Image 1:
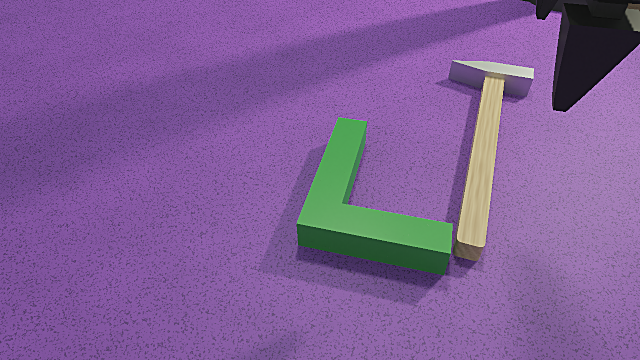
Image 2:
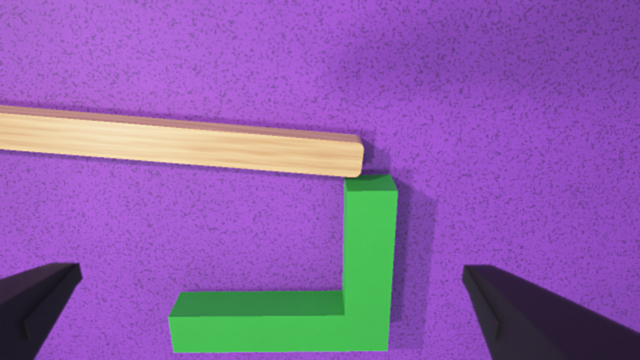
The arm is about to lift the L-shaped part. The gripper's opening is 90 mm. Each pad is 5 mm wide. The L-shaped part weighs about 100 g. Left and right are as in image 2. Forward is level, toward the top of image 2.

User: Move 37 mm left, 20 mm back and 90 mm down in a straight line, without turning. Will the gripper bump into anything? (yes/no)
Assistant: no
